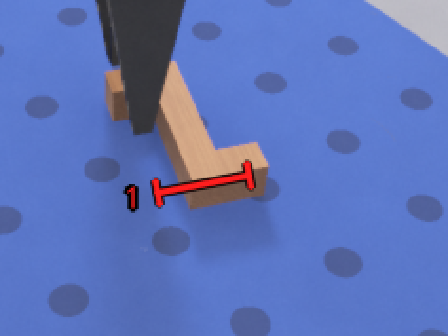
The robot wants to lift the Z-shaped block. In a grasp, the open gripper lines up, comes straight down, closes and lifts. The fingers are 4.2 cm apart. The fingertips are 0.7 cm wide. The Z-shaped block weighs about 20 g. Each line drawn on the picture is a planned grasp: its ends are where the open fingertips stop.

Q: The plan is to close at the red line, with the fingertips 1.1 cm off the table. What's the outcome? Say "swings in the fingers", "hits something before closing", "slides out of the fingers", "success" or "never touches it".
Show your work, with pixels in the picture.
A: Open fingertips: (157, 192) and (249, 175)
Way in: a finger hits the Z-shaped block at (253, 168).
Answer: hits something before closing
